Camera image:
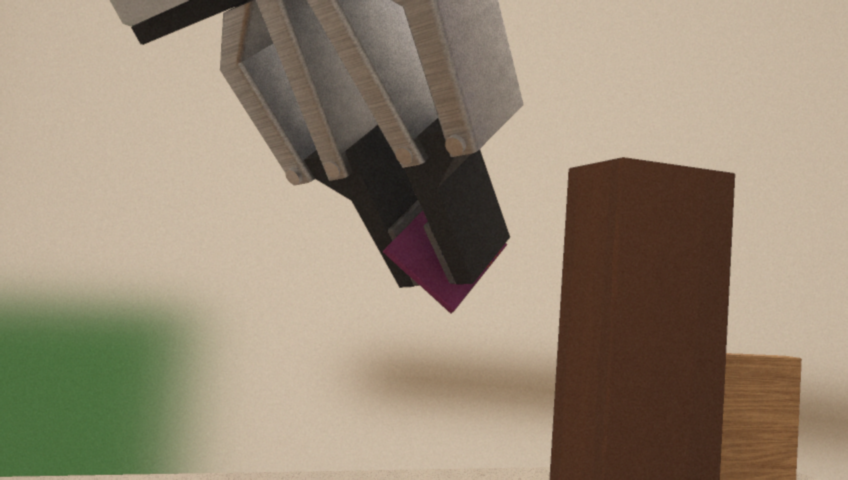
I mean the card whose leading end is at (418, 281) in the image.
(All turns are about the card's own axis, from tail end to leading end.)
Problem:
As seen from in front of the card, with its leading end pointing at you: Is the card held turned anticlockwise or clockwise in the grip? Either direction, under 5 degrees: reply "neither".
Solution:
anticlockwise
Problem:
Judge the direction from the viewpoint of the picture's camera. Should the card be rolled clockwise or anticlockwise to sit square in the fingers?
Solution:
clockwise
